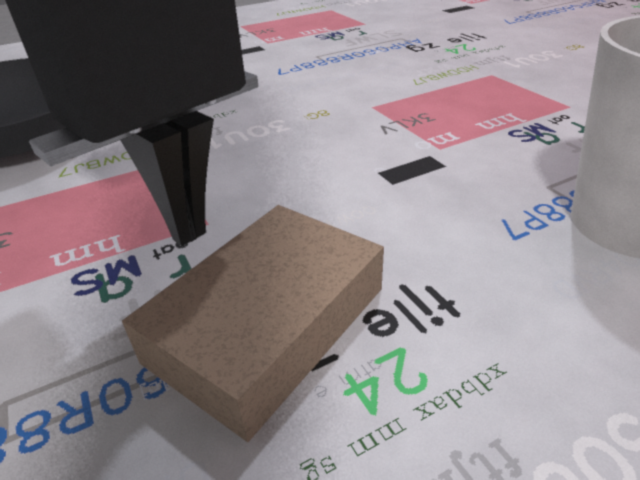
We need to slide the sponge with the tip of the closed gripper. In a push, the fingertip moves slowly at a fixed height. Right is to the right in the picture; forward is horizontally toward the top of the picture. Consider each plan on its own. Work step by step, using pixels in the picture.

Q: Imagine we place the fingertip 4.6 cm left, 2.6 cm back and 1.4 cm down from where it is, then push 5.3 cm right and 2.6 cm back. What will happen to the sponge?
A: Center of mass: (265, 303)
Path: (88, 298) to (188, 338)
Looking along the push, its line passes 2.7 cm right of the center of mass.
Pushing on the right turns it counterclockwise.
Answer: It slides, and turns counterclockwise by about 15° (seen from above).

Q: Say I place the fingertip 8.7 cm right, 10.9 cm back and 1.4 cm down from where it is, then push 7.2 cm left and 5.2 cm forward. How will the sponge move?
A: Center of mass: (265, 303)
Path: (391, 465) to (204, 346)
Looking along the push, its line passes 3.0 cm left of the center of mass.
Pushing on the left turns it clockwise.
Answer: It slides, and turns clockwise by about 35° (seen from above).

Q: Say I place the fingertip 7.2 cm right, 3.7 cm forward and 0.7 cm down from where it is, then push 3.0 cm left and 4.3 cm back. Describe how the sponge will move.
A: Center of mass: (265, 303)
Path: (335, 202) to (277, 253)
Looking along the push, its line passes 1.5 cm right of the center of mass.
Pushing on the right turns it counterclockwise.
Answer: It slides, and turns counterclockwise by about 5° (seen from above).
